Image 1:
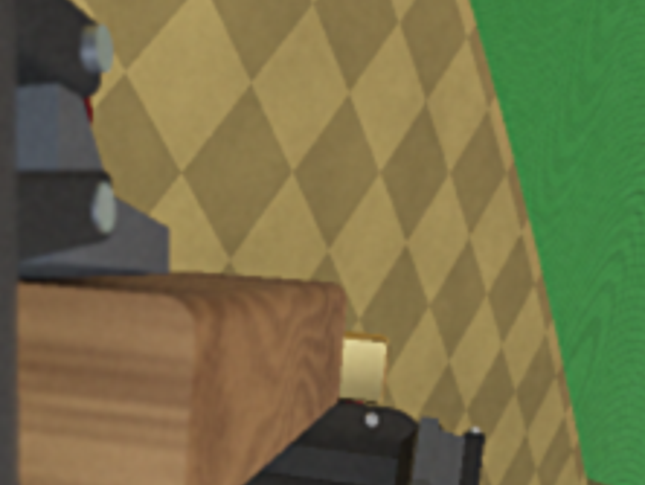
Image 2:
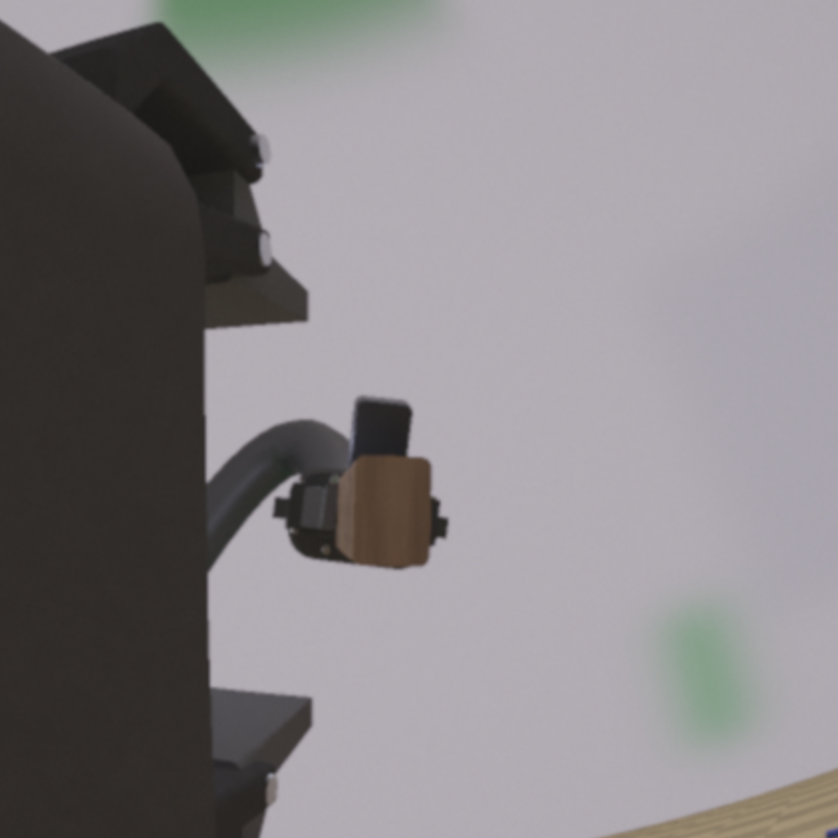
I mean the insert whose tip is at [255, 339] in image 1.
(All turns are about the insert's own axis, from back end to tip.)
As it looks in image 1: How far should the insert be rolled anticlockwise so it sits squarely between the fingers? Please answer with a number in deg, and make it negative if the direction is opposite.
6

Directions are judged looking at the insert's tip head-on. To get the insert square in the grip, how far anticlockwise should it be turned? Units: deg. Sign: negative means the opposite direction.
-6

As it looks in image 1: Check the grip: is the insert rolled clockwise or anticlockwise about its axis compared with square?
clockwise

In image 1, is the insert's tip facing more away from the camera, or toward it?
away

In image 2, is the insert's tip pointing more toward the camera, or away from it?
toward
